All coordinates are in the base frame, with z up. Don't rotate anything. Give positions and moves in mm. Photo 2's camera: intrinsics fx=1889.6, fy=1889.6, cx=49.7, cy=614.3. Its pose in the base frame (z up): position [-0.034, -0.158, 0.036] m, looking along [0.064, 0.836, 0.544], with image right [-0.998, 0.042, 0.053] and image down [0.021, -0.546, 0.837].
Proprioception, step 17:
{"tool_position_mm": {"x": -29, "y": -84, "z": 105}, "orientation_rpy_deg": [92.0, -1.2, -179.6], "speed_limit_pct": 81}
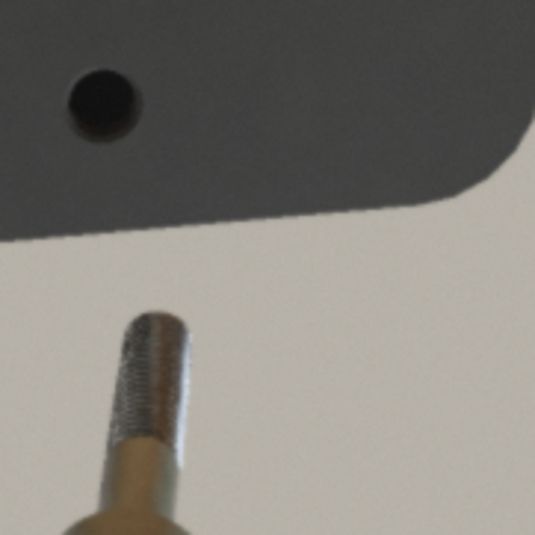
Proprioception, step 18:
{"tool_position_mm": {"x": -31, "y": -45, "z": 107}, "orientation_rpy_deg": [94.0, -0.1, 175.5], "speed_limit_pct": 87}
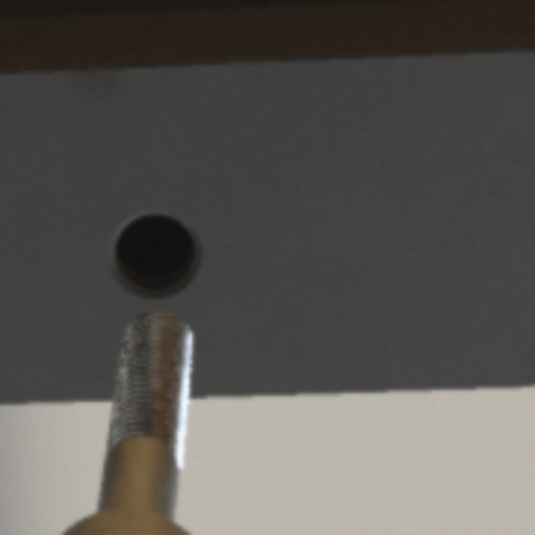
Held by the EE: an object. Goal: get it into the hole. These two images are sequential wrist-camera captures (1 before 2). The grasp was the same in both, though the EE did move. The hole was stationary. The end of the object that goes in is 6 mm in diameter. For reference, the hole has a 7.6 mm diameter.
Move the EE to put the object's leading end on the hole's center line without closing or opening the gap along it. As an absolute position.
{"x": -31, "y": -45, "z": 108}
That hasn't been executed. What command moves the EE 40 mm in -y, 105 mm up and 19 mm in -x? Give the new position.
{"x": -50, "y": -85, "z": 212}
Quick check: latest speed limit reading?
87%
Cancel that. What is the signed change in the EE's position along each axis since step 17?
{"x": -2, "y": 39, "z": 2}
